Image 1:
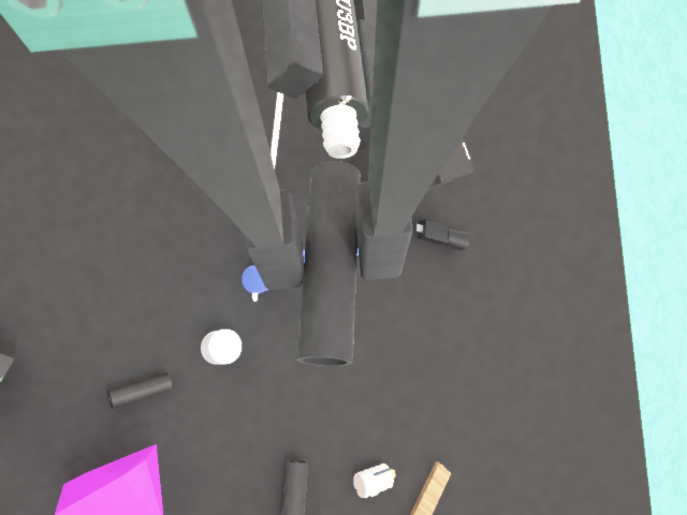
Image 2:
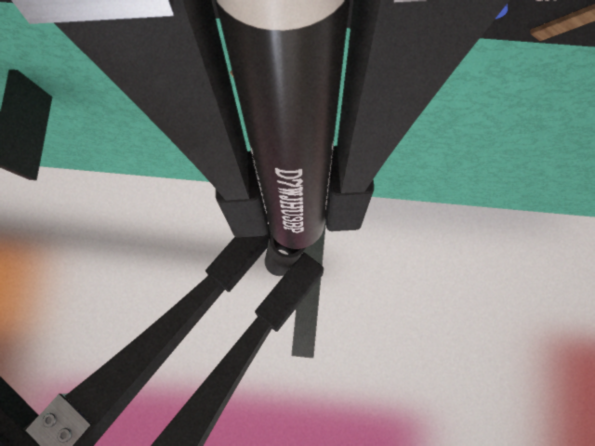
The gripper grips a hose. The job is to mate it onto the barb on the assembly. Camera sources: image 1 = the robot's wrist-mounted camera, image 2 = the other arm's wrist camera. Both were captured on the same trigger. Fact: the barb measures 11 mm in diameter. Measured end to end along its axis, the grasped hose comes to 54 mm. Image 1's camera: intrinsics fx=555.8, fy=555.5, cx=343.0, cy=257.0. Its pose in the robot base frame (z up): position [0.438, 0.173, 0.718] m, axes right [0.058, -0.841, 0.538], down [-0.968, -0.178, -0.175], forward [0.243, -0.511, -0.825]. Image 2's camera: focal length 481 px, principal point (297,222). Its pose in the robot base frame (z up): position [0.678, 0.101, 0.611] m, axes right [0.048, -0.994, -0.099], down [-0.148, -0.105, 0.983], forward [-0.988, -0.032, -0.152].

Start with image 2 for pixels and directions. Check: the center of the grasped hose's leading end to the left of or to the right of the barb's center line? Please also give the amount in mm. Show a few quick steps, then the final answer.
Leading end at (288,239), barb at (297,233)
Gap along the axis ≈ 8.0 mm
Pushed straight on, it lands at (287,232)
Its miss has a component of 9.4 px to the left
Scale that way ≈ 2.8 px/mm
Offset = 9.4 / 2.8 = 3.4 mm
Answer: Left, 3.4 mm
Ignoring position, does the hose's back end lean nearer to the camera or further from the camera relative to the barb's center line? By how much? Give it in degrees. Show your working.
Leading end at (288,239)
50 mm back along its center line: (279,260)
If it were straight, that would be at (292,269)
The difference has a component of 10.1 px further from the camera
At about 2.06 px/mm, that's 10.1 / 2.06 = 4.9 mm
Its back end leans asin(4.9 / 50) = 6° that way, so its leading end points nearer to the camera
Answer: Further, 6°
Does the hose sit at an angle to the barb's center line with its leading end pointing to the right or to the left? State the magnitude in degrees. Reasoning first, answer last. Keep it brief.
Leading end at (288,239)
50 mm back along its center line: (279,260)
If it were straight, that would be at (292,269)
The difference has a component of 11.8 px to the left
At about 2.12 px/mm, that's 11.8 / 2.12 = 5.6 mm
Its back end leans asin(5.6 / 50) = 6° that way, so its leading end points to the right
Answer: Right, 6°
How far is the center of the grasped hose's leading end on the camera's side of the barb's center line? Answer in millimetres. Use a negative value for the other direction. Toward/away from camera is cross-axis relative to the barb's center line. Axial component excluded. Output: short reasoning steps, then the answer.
Image 2: leading end at (288,239), barb at (297,233)
Image 1: leading end at (335,172), barb at (342,151)
Let g be the gap along the axis, d the offset away from image 2's camera, and s the offset to the right in image 2
s ≈ -3.4 mm
In image 2 it looks 2.0 mm out along the axis: 0.3 g - 0.95 d - 0.03 s = 2.0
In image 1 it looks 5.9 mm out along the axis: 0.86 g + 0.35 d + 0.37 s = 5.9
Solving: g = 8.1 mm, d = 0.6 mm
Answer: -0.6
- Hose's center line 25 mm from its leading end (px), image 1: (330,254)
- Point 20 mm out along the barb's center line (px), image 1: (349,212)
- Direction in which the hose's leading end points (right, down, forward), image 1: [0.05, -0.94, 0.34]
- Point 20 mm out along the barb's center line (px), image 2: (298,248)
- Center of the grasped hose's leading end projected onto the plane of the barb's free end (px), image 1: (333,148)
